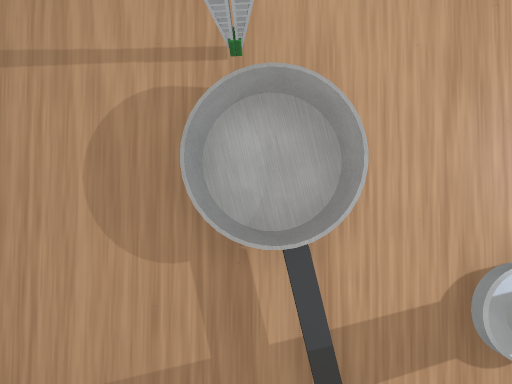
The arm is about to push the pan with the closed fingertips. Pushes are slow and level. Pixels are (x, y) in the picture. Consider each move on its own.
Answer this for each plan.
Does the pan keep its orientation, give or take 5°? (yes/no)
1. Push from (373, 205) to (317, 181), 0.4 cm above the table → yes
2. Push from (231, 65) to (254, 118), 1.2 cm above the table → yes
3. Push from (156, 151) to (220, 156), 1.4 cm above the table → yes
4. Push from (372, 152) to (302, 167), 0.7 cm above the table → yes
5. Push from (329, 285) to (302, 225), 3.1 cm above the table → yes
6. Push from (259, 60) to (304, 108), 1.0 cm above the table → no
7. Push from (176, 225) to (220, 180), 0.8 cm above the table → no
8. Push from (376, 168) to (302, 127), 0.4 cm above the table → no
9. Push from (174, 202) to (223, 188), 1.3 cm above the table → yes
